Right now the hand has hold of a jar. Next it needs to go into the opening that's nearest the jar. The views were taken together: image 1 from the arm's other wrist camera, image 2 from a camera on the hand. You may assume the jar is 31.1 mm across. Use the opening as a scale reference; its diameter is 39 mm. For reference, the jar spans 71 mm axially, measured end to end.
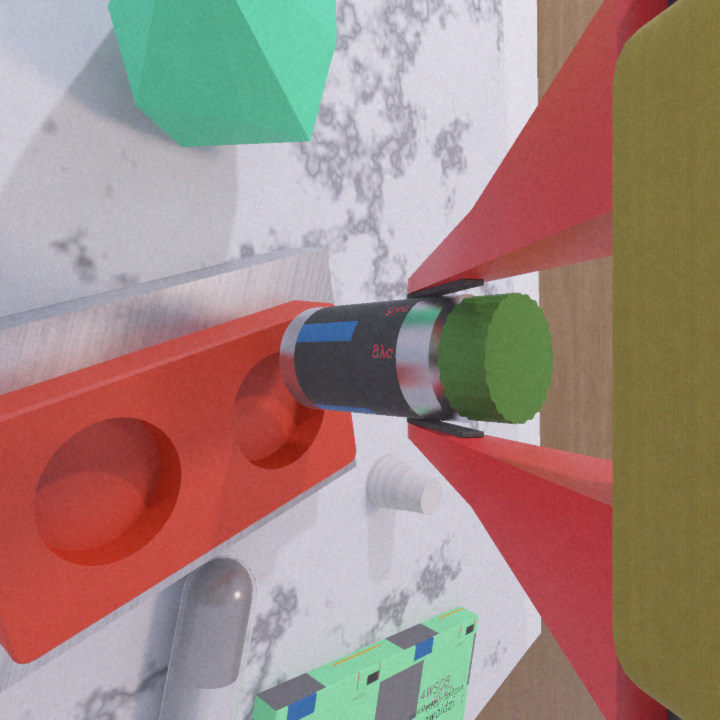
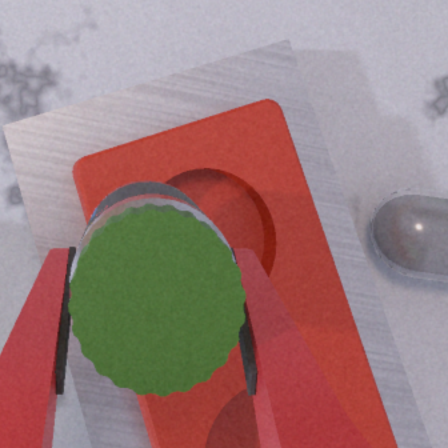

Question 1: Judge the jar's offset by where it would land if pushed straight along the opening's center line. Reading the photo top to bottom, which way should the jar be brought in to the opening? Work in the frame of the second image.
Toward the bottom
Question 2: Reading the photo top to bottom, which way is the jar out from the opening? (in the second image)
Toward the top
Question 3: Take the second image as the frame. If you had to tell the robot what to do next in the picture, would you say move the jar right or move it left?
I'd say move it right.
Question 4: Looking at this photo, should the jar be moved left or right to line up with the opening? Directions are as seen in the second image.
It should be moved right.
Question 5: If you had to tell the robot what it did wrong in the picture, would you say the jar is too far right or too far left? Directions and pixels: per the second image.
I'd say it's too far left.
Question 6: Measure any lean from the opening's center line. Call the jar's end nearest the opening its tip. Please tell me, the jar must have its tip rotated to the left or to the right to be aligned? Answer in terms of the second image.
To the left.
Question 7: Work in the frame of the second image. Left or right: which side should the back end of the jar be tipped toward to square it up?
Right
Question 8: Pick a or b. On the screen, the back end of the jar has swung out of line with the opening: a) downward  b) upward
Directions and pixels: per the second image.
a
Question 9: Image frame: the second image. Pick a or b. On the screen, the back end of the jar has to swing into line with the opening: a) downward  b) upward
b
